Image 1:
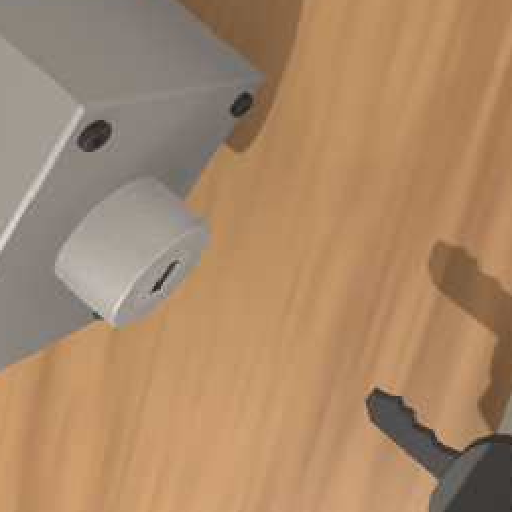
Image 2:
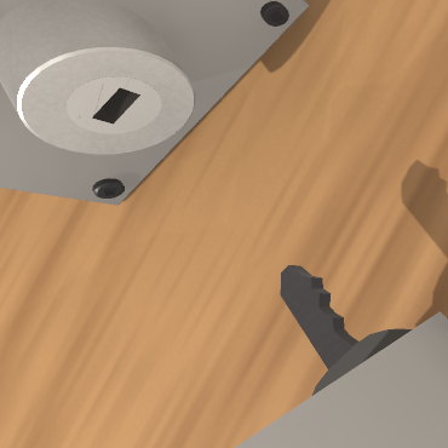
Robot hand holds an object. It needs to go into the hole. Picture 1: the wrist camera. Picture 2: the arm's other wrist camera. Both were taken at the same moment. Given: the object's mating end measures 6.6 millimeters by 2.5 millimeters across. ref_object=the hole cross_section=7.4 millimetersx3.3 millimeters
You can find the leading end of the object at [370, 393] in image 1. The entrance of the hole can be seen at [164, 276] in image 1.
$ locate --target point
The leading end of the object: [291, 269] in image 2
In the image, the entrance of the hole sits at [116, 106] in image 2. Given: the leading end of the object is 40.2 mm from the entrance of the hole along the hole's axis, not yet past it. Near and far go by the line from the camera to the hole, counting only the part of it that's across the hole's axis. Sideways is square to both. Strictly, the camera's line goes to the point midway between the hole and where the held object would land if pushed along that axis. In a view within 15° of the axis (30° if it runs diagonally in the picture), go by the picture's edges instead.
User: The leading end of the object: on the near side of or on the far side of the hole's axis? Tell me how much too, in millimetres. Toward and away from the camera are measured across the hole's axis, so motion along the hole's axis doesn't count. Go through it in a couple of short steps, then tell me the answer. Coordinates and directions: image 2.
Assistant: Image 2: tip at [291, 269], hole at [116, 106]
Image 1: tip at [370, 393], hole at [164, 276]
Let g be the gap along the axis, d the offset away from image 2's camera, and s the offset to the right in image 2
s ≈ 8.6 mm
In image 2 it looks 31.0 mm out along the axis: 0.68 g + 0.73 d - 0.04 s = 31.0
In image 1 it looks 40.3 mm out along the axis: 0.97 g + 0.25 d + 0.01 s = 40.3
Solving: g = 40.0 mm, d = 5.7 mm
Answer: Far side, 5.7 mm
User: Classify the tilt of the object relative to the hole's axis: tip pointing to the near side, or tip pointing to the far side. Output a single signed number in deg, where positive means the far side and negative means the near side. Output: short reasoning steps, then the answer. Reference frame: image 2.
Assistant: Tip at [291, 269]
20 mm back along its center line: [352, 362]
If it were straight, that would be at [353, 362]
The difference has a component of 0.5 px to the near side
At about 1.96 px/mm, that's 0.5 / 1.96 = 0.3 mm
Its back end leans asin(0.3 / 20) = 1° that way, so its tip points to the far side
Answer: 1
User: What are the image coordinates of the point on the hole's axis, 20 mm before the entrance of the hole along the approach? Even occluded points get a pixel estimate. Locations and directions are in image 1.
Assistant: [249, 352]
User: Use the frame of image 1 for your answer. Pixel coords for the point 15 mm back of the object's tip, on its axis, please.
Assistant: [434, 450]
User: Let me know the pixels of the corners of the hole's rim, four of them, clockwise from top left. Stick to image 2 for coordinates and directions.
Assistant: [119, 87], [140, 94], [113, 124], [91, 117]
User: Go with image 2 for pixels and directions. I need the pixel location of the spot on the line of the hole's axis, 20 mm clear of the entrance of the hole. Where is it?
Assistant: [167, 188]
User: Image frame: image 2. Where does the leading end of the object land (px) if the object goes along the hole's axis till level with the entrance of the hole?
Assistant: [185, 110]
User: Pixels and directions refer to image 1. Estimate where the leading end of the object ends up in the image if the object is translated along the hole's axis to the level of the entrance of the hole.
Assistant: [203, 247]
